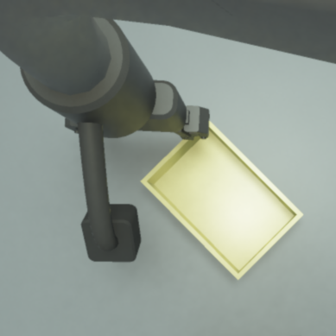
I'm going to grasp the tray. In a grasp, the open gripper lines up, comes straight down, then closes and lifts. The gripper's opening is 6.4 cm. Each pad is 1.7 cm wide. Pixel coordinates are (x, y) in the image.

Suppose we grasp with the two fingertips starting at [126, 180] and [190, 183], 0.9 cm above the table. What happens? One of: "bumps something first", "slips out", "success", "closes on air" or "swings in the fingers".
success
